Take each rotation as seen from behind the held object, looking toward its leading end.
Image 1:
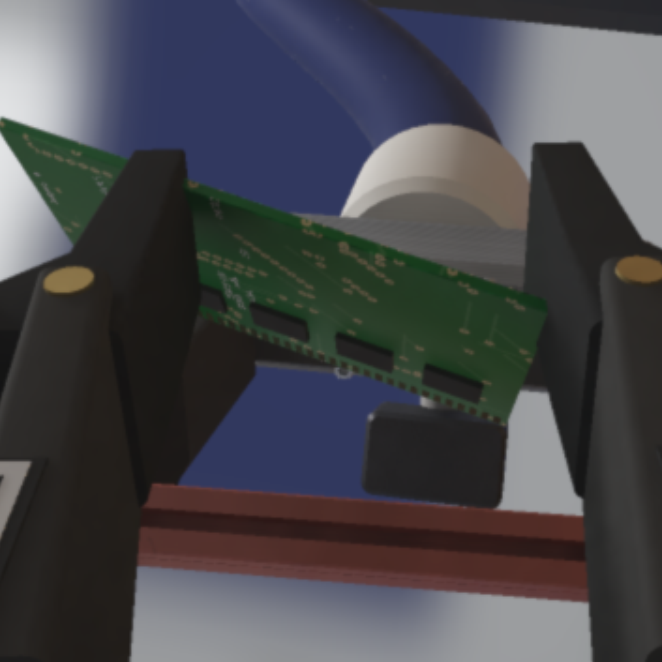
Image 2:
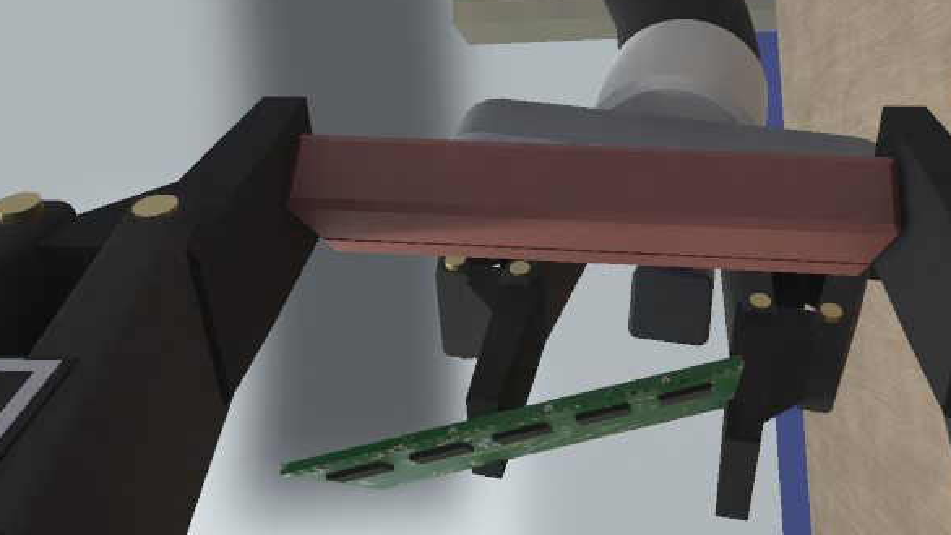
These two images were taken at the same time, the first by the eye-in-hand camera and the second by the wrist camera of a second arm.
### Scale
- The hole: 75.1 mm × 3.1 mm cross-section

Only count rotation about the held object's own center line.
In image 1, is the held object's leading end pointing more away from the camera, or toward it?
away
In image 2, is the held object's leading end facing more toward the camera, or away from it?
toward
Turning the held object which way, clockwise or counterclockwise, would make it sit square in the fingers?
counterclockwise
